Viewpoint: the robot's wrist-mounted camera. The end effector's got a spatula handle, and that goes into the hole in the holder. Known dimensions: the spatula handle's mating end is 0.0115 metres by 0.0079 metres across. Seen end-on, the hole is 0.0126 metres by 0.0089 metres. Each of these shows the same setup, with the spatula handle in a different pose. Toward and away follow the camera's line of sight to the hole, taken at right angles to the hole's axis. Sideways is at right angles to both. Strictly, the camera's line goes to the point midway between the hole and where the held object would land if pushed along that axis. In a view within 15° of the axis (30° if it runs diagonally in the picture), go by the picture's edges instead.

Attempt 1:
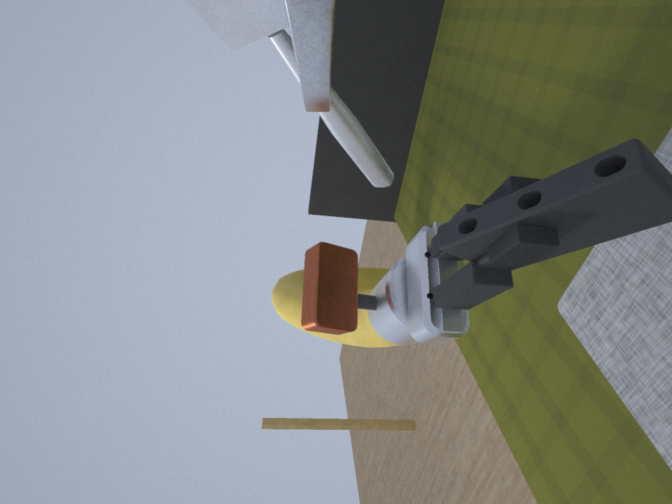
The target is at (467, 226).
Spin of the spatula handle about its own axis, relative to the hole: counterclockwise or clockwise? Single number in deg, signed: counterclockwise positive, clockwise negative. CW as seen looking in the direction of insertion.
0

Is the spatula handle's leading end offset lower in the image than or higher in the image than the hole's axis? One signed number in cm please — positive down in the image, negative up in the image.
-0.2

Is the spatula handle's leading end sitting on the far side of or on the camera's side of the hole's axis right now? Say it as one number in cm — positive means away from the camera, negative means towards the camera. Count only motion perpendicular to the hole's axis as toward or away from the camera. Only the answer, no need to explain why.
+0.1
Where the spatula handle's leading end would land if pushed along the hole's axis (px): (468, 222)
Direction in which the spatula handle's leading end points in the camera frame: [0.44, 0.32, 0.84]

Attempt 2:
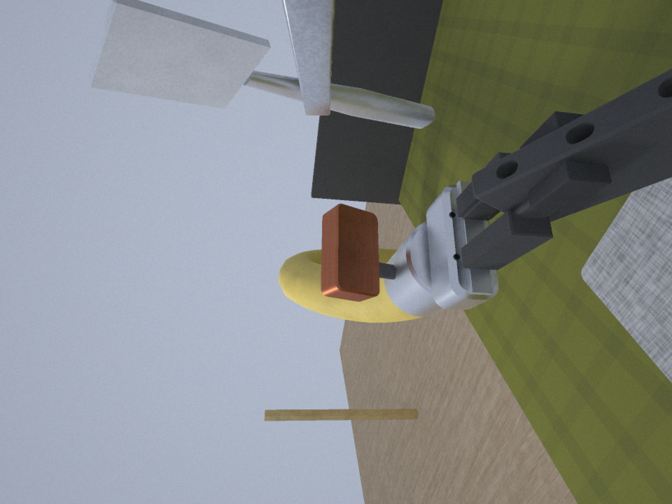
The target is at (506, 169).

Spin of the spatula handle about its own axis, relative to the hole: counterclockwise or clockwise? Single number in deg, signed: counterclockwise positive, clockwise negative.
0

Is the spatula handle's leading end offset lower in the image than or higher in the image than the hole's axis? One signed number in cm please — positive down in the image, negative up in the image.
-0.1

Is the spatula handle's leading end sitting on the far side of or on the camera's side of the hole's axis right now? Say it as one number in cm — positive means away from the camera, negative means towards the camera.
+0.5
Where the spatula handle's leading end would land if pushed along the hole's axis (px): (502, 164)
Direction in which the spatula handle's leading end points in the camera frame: [0.74, -0.09, 0.67]

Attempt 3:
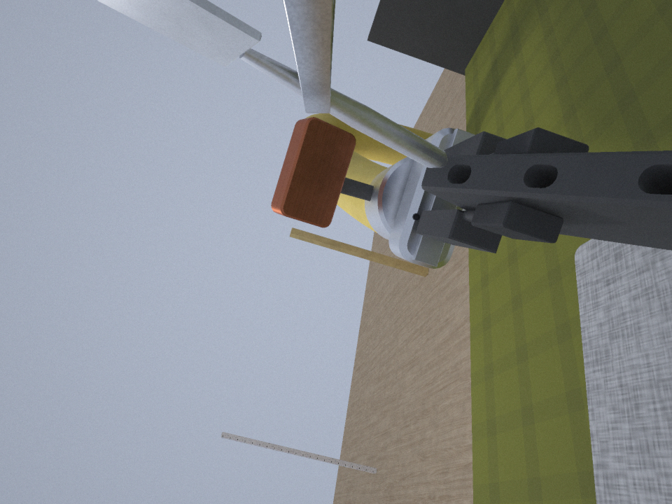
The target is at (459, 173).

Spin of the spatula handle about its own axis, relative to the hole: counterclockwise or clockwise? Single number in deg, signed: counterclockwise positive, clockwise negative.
+3

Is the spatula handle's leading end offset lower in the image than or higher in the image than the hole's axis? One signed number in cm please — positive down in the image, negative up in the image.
-0.1

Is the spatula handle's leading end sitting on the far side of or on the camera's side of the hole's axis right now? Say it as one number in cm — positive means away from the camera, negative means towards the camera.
+0.8
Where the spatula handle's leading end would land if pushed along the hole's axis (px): (448, 166)
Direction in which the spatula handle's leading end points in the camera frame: [0.79, 0.24, 0.56]

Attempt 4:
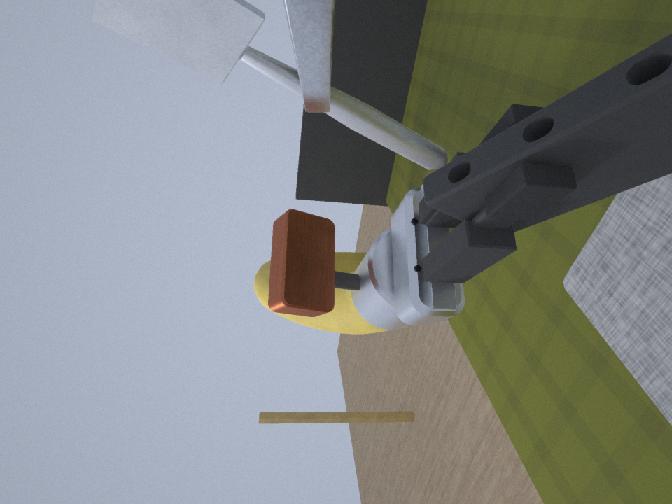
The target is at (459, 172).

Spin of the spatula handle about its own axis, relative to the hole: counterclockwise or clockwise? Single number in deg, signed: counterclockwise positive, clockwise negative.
0

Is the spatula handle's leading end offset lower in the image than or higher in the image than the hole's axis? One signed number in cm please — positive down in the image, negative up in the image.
0.0

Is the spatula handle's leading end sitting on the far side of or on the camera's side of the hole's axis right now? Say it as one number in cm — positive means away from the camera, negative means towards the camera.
0.0
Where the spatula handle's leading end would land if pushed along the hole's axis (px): (459, 172)
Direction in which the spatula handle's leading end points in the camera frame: [0.79, 0.24, 0.56]

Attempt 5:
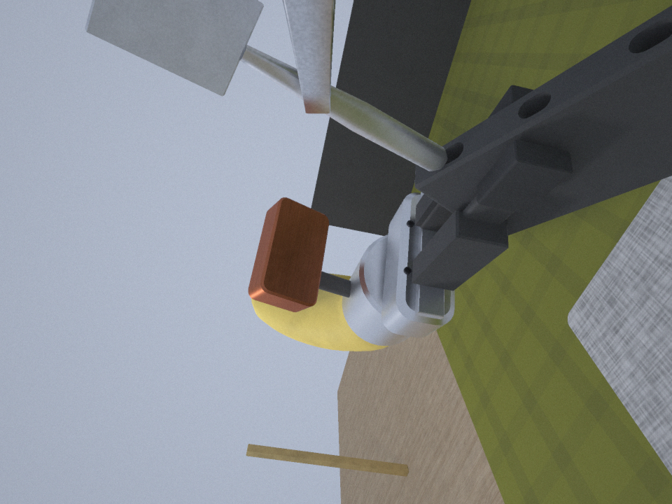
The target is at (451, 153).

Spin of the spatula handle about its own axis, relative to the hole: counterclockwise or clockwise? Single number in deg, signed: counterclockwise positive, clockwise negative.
+32

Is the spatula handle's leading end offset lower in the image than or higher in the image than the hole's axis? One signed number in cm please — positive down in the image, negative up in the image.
+0.5

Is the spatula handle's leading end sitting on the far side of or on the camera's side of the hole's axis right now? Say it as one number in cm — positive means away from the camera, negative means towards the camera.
+0.1
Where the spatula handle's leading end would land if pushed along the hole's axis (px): (442, 163)
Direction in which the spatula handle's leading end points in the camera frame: [0.79, 0.24, 0.56]

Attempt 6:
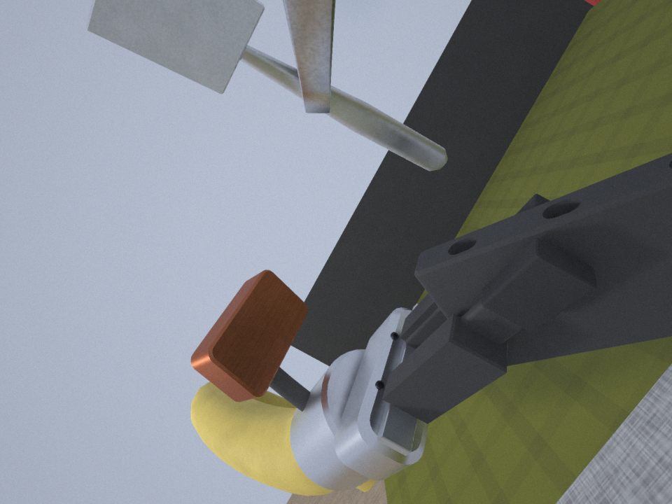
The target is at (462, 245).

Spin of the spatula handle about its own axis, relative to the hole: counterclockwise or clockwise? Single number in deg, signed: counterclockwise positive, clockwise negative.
+16

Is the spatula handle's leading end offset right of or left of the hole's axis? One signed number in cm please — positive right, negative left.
+1.1

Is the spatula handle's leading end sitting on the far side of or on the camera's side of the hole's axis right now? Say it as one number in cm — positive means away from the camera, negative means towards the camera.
+3.2
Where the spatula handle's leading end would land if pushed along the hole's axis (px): (467, 203)
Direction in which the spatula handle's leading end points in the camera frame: [0.79, 0.24, 0.56]

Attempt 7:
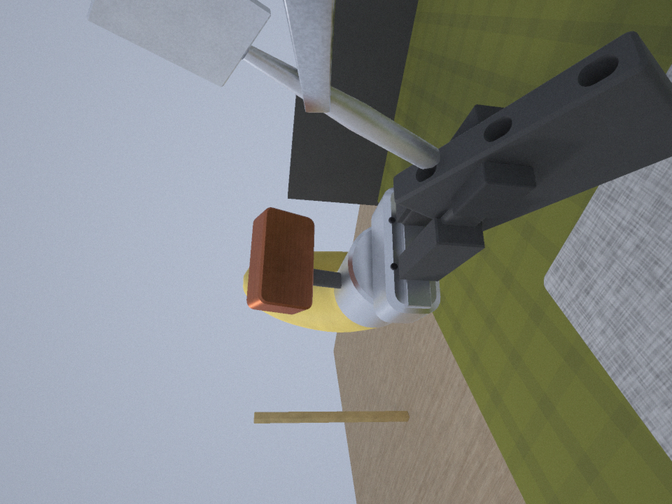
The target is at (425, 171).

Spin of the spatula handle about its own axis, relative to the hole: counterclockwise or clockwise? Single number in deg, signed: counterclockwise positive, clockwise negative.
+8

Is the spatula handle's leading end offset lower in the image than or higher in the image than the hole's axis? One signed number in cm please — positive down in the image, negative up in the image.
-0.6

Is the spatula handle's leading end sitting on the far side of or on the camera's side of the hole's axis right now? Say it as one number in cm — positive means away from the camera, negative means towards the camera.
-0.5
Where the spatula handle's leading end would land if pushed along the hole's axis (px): (438, 163)
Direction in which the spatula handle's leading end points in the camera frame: [0.76, 0.22, 0.62]

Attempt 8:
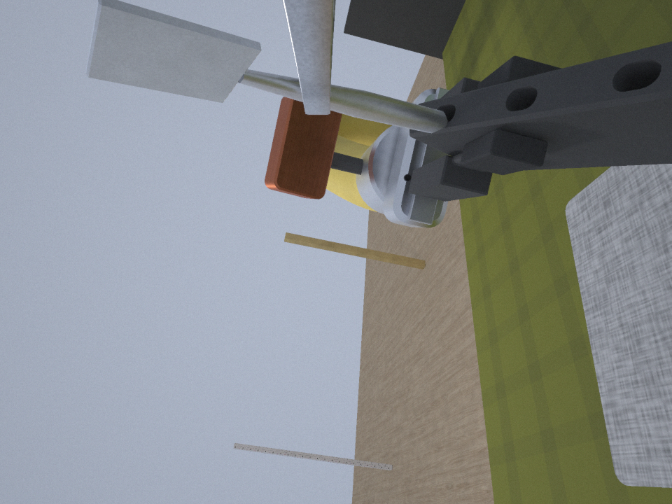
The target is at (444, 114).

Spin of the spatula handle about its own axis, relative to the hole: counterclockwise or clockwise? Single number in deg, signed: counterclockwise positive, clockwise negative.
+19

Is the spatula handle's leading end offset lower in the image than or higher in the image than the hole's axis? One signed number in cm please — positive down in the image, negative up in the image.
+0.4
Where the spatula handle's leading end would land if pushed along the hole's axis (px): (442, 124)
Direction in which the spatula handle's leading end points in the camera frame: [0.80, -0.03, 0.59]
